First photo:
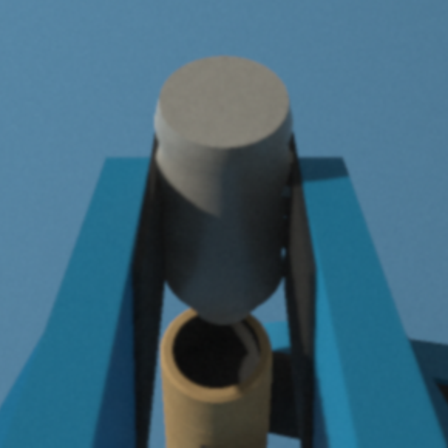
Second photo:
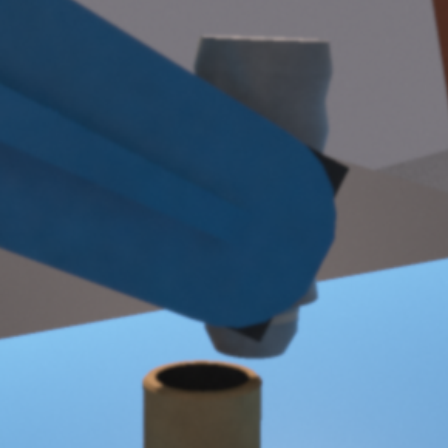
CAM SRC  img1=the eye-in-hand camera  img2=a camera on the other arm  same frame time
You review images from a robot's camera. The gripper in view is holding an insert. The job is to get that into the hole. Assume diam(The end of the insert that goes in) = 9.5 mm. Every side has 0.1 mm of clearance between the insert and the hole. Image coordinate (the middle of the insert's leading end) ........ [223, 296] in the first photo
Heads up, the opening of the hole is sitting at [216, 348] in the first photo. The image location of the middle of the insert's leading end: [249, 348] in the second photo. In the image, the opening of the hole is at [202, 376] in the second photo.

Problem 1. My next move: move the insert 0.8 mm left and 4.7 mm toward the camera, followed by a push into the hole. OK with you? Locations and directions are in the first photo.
Yes. It's already straight, so go ahead.
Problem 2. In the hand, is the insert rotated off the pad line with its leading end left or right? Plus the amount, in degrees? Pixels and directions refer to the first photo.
0°
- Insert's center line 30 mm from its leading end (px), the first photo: [223, 101]
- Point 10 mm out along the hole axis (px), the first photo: [215, 294]
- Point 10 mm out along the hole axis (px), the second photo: [203, 280]
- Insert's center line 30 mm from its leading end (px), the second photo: [264, 40]
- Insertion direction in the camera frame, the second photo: [-0.01, 0.96, 0.30]
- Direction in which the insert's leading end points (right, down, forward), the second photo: [-0.03, 0.96, 0.29]
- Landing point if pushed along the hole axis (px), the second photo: [249, 375]
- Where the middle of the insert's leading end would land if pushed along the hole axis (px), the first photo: [223, 311]
